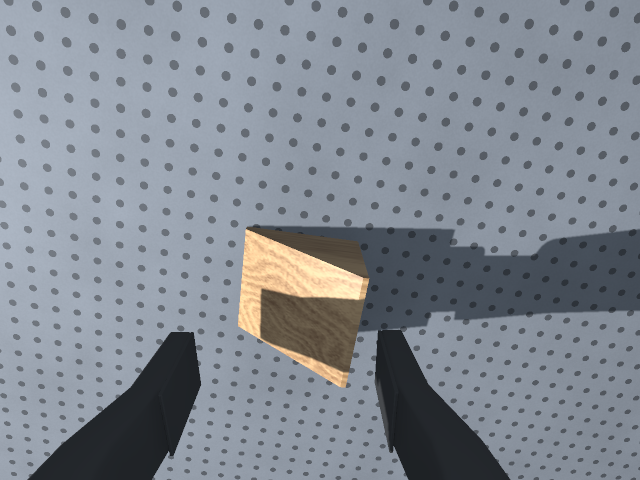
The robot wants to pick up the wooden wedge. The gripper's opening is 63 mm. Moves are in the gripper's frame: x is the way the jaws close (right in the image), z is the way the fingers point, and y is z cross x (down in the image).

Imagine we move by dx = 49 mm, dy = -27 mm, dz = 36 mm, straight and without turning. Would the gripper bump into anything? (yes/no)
yes

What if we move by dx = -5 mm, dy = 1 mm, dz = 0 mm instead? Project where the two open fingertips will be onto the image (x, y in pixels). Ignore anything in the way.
[184, 362] and [362, 360]

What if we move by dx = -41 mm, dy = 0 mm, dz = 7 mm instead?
[92, 347] and [263, 345]

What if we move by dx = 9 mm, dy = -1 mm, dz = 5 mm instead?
[227, 347] and [400, 345]

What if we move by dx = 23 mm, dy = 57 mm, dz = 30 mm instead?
[278, 415] and [408, 414]
